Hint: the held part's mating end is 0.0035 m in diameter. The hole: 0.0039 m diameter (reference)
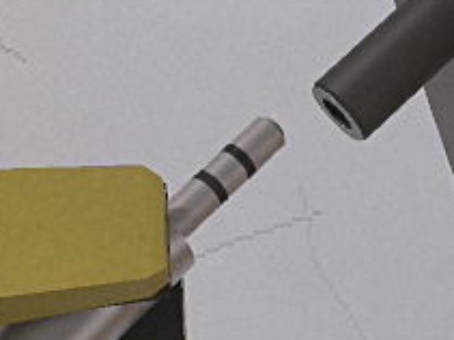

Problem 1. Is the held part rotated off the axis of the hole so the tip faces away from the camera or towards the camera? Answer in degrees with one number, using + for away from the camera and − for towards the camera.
9
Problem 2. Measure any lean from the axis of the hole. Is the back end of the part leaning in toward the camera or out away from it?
toward
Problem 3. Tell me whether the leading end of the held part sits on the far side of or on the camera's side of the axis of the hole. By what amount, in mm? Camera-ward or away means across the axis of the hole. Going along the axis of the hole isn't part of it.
camera's side, 5 mm
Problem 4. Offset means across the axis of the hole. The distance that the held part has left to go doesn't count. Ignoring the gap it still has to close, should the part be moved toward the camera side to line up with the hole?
No
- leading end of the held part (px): x=274, y=127
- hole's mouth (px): x=337, y=114
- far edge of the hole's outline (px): x=333, y=117
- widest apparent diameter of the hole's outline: 41 px
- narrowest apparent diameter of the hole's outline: 10 px
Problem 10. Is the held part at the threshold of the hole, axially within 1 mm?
no
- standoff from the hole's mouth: 6 mm
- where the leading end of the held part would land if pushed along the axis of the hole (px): x=324, y=81
